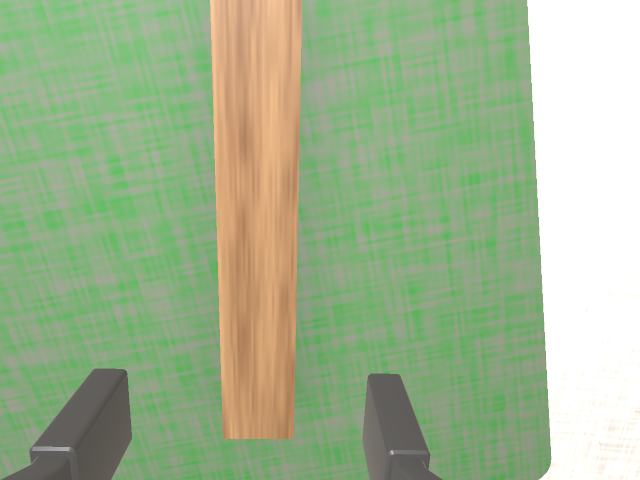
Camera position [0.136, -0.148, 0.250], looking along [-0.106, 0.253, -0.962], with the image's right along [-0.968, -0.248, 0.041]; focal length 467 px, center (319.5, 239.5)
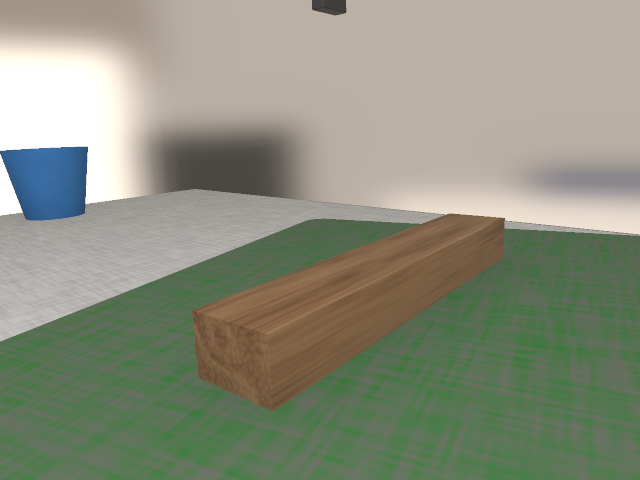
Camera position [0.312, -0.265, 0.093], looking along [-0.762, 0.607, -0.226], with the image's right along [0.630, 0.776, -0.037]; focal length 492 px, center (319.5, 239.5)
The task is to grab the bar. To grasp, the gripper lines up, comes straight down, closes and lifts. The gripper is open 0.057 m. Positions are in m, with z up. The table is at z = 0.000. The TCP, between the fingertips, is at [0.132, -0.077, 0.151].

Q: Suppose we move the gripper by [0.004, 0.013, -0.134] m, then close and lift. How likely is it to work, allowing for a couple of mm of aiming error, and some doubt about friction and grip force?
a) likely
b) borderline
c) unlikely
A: a

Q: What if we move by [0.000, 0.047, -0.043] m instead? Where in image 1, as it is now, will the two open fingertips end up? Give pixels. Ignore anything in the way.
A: [153, 441] and [313, 443]

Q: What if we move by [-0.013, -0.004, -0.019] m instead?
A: [203, 360] and [404, 364]

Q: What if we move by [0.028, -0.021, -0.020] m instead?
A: [62, 273] and [278, 279]

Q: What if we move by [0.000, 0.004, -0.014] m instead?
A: [146, 385] and [353, 389]
